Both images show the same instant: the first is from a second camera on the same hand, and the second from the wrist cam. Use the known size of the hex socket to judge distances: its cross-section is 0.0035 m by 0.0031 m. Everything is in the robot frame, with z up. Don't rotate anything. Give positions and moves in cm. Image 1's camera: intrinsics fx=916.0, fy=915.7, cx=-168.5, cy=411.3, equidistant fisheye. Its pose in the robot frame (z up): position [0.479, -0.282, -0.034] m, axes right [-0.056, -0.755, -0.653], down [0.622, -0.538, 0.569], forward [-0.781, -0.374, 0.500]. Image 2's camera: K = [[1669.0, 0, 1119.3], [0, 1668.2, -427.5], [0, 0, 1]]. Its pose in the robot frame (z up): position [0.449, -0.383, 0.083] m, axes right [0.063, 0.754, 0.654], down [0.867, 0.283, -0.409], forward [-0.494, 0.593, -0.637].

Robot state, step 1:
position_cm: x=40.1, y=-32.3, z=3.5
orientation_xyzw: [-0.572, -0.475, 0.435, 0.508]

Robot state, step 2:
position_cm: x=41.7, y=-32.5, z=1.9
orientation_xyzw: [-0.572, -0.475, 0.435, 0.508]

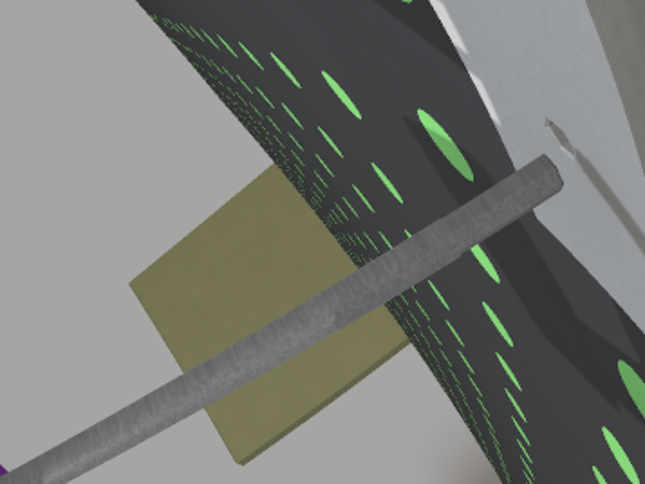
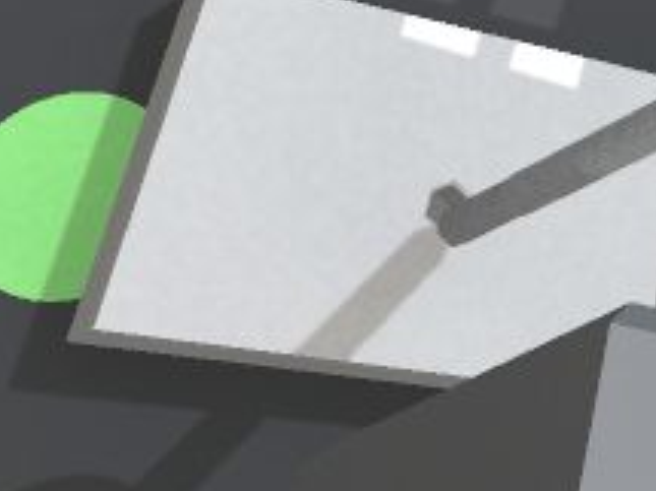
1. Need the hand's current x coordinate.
41.7
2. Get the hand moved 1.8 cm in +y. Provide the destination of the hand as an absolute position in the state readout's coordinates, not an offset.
x=41.7, y=-30.7, z=1.9
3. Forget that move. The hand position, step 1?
x=40.1, y=-32.3, z=3.5
